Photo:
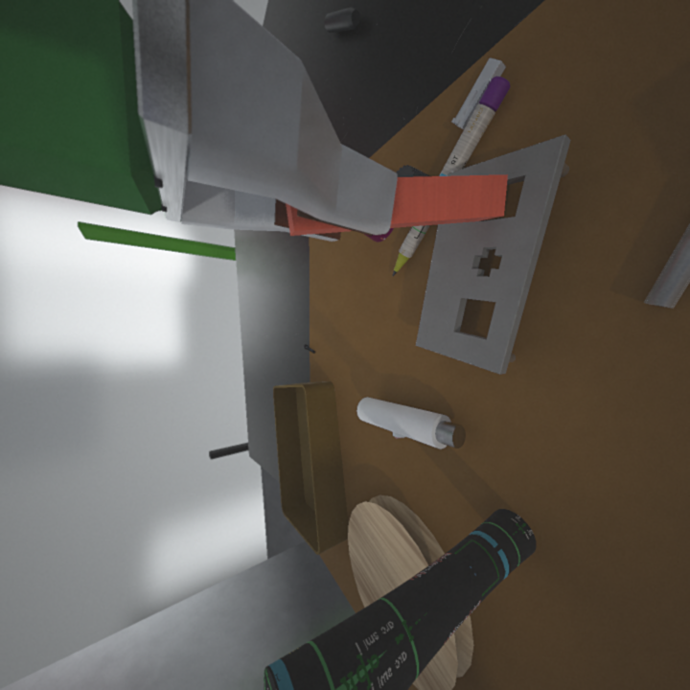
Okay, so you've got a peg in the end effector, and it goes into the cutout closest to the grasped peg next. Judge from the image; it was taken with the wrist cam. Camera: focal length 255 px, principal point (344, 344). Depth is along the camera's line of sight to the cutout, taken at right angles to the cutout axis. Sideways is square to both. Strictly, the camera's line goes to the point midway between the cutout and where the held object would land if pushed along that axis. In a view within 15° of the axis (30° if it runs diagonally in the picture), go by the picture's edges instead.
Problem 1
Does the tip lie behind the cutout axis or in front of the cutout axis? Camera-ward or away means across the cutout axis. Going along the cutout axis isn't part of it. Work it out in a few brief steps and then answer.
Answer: Tip at (491, 200), cutout at (500, 200)
Gap along the axis ≈ 4.1 mm
Pushed straight in, it lands at (495, 202)
Its miss has a component of 2.8 px away from the viewer
Scale that way ≈ 1.8 px/mm
Offset = 2.8 / 1.8 = 1.6 mm
=> Behind

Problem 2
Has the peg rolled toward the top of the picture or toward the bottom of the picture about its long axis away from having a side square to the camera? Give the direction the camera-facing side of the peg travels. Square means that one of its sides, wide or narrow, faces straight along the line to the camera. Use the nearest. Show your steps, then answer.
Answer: Across its tip, its midline runs from (489, 218) to (492, 180)
Square to the camera, that would run from (487, 219) to (495, 179)
So it's rolled about 10° toward the top of the picture
=> Up

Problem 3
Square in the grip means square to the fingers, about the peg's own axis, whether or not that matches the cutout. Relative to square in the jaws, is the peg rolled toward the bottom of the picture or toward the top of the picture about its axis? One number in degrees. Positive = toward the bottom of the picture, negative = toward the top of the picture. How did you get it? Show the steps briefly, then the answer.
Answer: Across its tip, its midline runs from (489, 218) to (492, 180)
Square in the fingers, that would run from (489, 218) to (493, 180)
So it's rolled about 2° toward the top of the picture
=> -2

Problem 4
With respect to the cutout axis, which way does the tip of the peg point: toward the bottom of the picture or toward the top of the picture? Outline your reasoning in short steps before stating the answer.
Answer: Tip at (491, 200)
50 mm back along its center line: (392, 205)
If it were straight, that would be at (416, 160)
The difference has a component of 52.8 px toward the bottom of the picture
At about 3.12 px/mm, that's 52.8 / 3.12 = 16.9 mm
Its tail end leans asin(16.9 / 50) = 20° that way, so its tip points toward the top of the picture
=> Up

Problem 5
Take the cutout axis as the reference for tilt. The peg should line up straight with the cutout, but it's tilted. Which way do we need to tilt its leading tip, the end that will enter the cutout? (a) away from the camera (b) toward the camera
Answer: a

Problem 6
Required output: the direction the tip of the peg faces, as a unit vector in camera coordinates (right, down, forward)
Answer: [0.96, -0.18, 0.24]

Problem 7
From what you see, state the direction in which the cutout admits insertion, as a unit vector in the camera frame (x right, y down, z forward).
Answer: [0.84, -0.03, 0.55]
